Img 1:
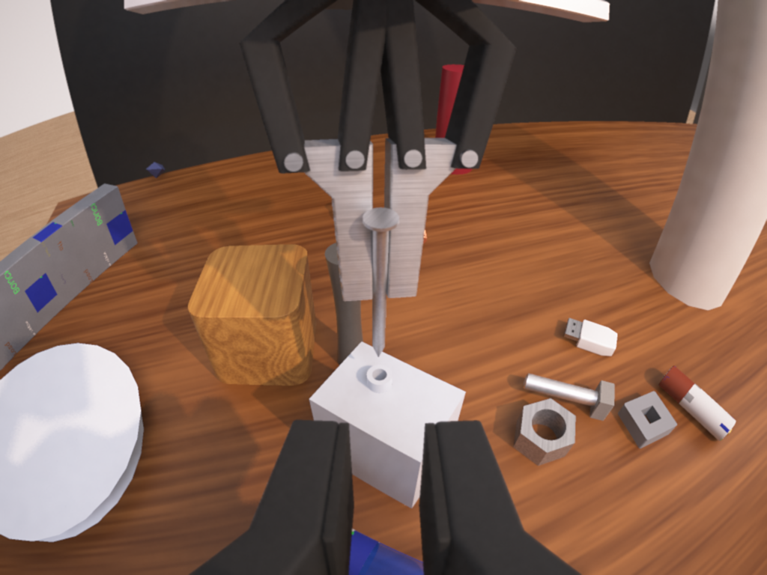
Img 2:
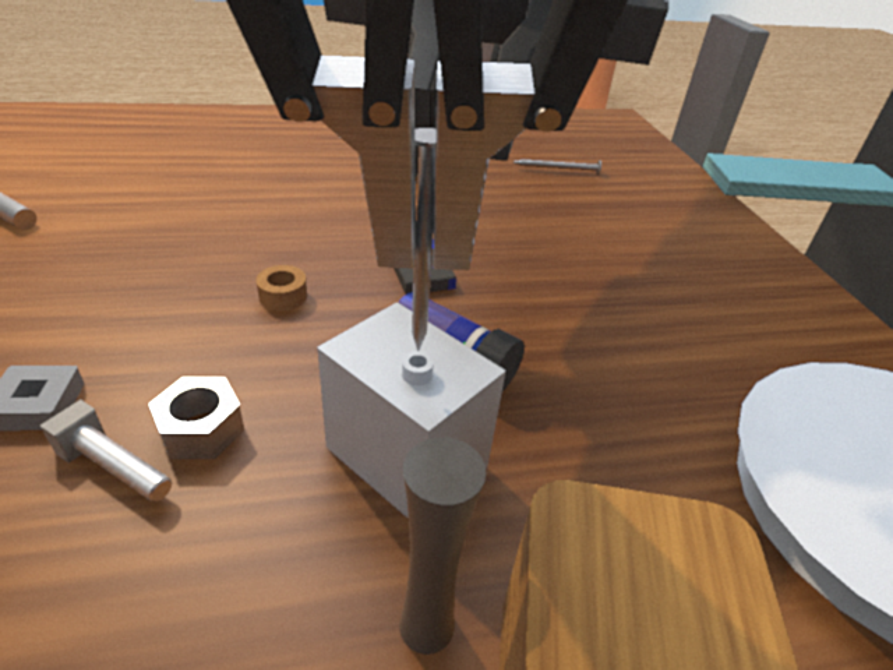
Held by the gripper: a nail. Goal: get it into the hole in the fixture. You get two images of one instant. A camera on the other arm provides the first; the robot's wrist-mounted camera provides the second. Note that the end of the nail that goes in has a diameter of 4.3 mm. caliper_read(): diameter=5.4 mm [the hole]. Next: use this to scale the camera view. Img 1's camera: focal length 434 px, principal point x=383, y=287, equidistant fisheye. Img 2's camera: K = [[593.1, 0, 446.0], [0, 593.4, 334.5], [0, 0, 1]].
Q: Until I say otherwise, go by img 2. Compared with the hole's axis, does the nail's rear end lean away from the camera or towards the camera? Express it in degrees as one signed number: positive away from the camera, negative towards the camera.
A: 3
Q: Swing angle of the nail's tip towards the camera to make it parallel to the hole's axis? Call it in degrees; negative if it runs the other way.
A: -3
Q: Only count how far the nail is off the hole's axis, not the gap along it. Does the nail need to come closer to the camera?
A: No.
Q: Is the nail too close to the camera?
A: Yes.
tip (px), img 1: x=378, y=356
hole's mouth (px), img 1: x=379, y=374
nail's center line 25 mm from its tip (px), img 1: x=379, y=308
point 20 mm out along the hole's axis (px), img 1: x=379, y=337
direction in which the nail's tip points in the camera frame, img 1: [-0.02, 0.71, 0.70]
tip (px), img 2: x=418, y=350
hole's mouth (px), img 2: x=417, y=361
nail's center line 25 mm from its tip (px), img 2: x=422, y=272
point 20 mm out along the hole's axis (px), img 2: x=421, y=305
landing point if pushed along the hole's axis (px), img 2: x=417, y=368
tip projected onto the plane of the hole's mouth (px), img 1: x=378, y=367
